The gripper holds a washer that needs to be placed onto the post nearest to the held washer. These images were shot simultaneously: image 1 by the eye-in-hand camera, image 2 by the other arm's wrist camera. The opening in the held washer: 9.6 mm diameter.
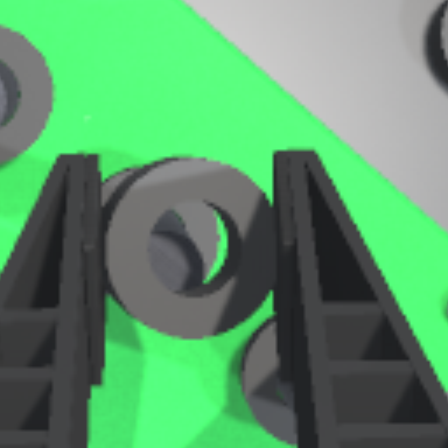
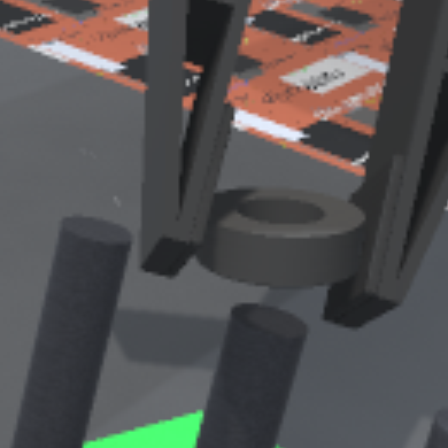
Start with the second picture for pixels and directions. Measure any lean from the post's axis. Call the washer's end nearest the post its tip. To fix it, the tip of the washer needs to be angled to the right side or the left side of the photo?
It needs to be angled to the left side.
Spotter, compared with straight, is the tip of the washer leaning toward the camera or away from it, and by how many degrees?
Away from the camera, 2°
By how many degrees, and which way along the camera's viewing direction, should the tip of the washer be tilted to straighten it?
2° toward the camera
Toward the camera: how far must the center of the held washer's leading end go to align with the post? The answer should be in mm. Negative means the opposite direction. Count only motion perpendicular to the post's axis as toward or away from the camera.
-4.1
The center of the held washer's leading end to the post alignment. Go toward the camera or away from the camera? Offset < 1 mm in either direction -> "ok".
Away
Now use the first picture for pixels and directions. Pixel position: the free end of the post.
(162, 272)
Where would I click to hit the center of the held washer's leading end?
(181, 243)
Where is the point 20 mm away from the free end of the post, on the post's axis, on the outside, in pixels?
(172, 297)
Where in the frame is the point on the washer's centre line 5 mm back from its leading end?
(193, 248)
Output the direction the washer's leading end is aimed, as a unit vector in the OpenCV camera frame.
[-0.23, -0.07, 0.97]
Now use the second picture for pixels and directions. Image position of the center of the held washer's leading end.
(277, 260)
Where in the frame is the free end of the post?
(269, 319)
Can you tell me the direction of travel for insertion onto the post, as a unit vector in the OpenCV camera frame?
[-0.25, 0.92, 0.30]
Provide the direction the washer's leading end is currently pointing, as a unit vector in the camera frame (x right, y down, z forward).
[-0.06, 0.94, 0.33]
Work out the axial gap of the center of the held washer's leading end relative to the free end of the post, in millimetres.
8.2 mm
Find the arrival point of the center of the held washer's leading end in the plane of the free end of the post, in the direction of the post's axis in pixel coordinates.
(258, 329)
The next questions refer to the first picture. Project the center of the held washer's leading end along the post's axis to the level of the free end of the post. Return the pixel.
(177, 236)
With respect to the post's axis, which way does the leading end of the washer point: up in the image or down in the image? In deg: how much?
Down, 1°
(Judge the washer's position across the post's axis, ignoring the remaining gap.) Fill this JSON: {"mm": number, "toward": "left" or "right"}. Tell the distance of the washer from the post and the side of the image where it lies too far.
{"mm": 1.5, "toward": "right"}
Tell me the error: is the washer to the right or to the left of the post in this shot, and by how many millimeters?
To the right, 1.5 millimeters
